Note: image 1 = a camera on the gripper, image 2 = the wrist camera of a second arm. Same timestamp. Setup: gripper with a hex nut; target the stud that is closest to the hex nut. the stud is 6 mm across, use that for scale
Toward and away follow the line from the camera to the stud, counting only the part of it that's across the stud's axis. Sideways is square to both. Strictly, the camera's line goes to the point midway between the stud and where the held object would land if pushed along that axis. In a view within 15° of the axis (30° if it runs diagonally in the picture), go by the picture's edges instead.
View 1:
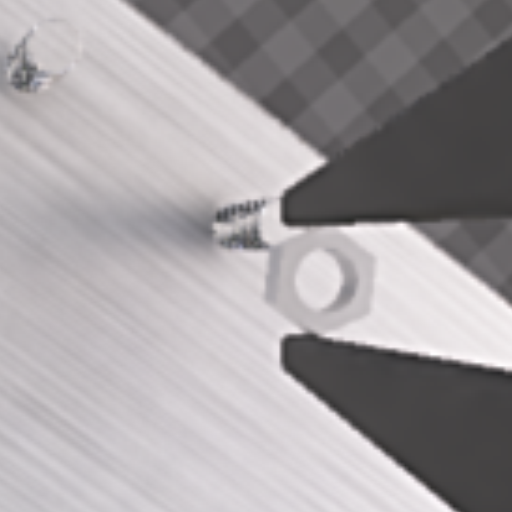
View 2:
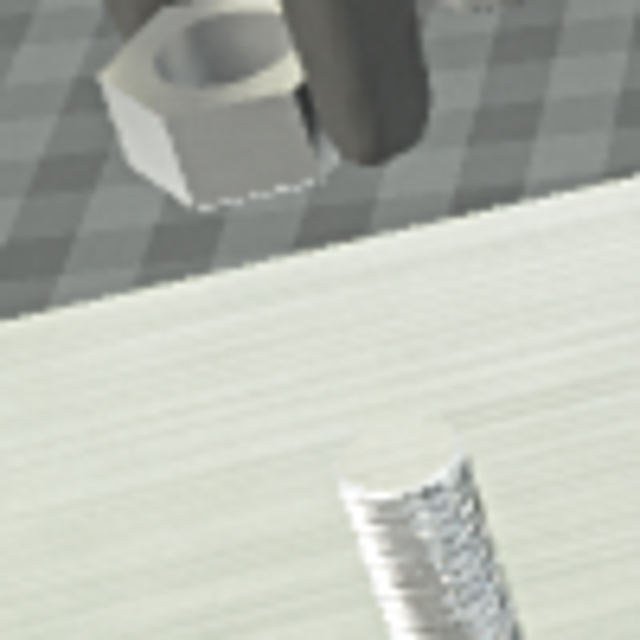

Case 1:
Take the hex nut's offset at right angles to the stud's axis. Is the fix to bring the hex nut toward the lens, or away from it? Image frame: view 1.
Away from the lens, 1 mm.
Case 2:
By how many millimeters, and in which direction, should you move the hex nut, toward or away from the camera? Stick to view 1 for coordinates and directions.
1 mm away from the camera
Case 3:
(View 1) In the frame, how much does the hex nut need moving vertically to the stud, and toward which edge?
6 mm, toward the top edge
